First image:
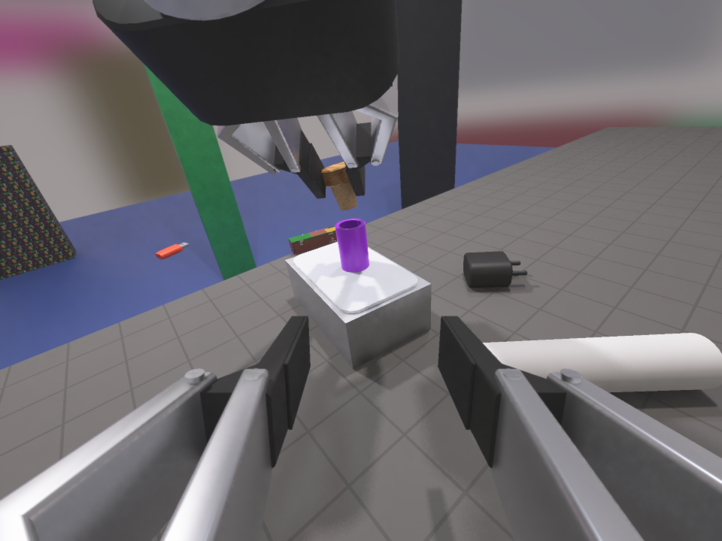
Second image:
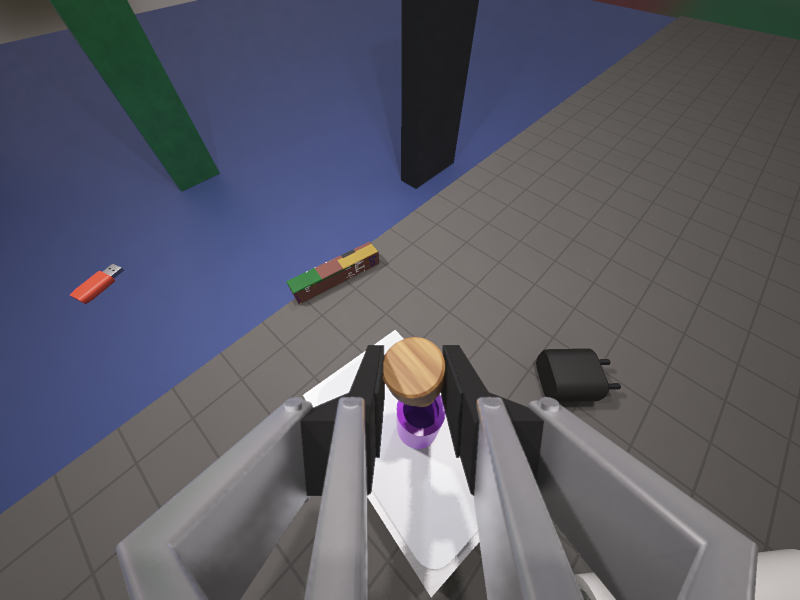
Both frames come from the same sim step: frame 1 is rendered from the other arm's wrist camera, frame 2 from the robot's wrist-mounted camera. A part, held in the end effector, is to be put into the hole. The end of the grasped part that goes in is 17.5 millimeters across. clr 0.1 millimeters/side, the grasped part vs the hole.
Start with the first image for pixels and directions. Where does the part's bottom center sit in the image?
x=348, y=207
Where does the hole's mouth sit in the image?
x=350, y=224
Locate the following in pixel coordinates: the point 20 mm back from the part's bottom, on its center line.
x=341, y=182
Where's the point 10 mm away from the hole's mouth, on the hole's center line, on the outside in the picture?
x=348, y=212
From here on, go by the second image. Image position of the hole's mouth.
x=421, y=409
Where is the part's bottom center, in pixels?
x=421, y=391
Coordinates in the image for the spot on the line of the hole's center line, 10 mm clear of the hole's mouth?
x=422, y=403
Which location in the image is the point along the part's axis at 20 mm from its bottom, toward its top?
x=416, y=376
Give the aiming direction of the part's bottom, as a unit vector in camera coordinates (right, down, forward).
[0.17, 0.55, 0.82]
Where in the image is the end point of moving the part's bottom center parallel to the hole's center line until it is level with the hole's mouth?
x=420, y=399
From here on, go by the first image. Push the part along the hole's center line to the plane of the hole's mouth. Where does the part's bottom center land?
x=350, y=222
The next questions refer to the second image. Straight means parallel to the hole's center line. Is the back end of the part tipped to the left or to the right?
left
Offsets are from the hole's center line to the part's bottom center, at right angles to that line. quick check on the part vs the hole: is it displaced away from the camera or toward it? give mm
away from the camera, 4 mm
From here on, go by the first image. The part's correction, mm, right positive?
-1 mm
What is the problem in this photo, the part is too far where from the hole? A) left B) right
B
